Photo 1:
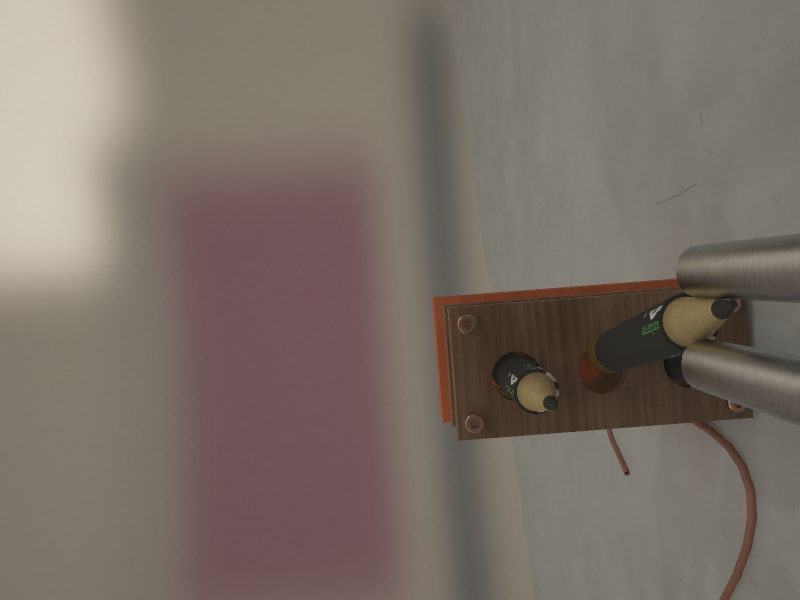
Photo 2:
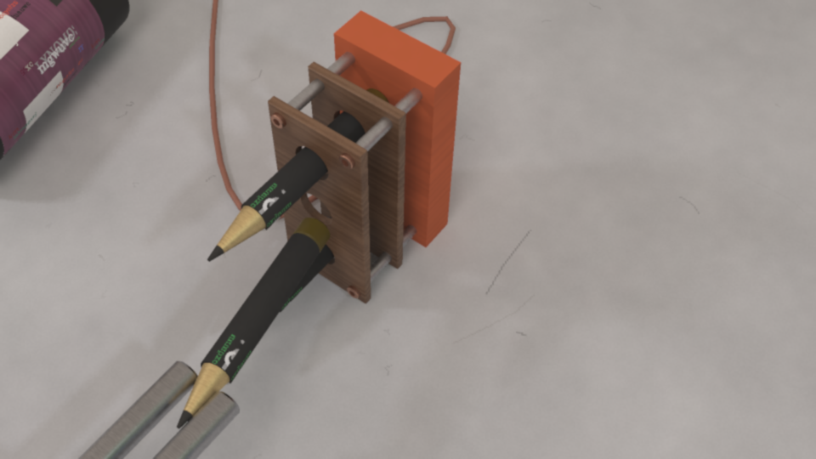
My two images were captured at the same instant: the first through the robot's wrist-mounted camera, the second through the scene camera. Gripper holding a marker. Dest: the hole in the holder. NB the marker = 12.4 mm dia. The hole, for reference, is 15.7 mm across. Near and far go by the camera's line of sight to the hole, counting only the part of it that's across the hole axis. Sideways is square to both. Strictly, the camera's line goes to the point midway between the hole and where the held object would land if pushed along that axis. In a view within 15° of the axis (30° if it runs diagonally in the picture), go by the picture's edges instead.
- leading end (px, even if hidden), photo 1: (608, 353)
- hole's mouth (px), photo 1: (602, 369)
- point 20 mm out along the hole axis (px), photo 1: (623, 378)
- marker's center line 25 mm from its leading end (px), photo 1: (629, 344)
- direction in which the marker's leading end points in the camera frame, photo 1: [0.05, 0.17, 0.98]
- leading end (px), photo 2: (317, 227)
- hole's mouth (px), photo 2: (316, 209)
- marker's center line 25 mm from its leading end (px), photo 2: (284, 274)
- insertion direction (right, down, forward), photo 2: [0.60, -0.64, 0.49]
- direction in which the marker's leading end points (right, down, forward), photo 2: [0.43, -0.69, 0.58]
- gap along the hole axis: 6.5 mm
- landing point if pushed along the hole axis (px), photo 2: (328, 216)
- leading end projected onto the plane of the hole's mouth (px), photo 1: (601, 351)
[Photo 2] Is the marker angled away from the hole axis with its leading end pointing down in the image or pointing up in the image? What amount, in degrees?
9° up
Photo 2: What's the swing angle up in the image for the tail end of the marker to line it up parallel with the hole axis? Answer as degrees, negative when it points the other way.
9
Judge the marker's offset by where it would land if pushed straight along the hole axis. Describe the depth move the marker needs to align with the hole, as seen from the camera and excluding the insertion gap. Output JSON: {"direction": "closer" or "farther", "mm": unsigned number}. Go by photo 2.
{"direction": "farther", "mm": 2.6}
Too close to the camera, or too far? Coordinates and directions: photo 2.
Too close.
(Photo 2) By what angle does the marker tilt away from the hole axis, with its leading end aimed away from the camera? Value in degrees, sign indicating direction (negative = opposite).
8
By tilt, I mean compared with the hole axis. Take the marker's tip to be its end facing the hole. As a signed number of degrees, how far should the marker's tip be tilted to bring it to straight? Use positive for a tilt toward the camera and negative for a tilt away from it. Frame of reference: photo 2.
+8°
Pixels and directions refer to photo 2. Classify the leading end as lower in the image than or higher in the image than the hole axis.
lower
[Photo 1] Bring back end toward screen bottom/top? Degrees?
Toward screen bottom, 9°
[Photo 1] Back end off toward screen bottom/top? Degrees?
Toward screen top, 9°
